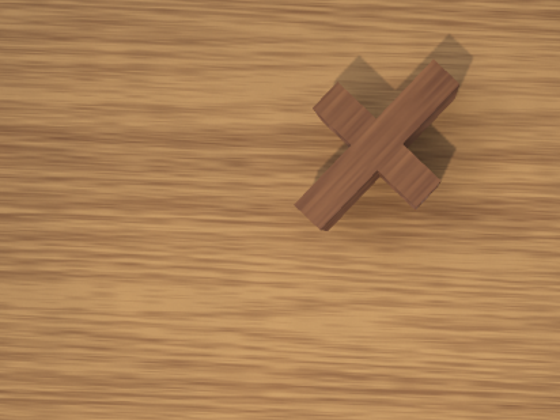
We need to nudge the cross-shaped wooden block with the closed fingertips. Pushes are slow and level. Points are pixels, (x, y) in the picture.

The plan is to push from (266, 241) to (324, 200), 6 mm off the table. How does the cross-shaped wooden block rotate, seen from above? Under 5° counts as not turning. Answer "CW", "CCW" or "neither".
neither
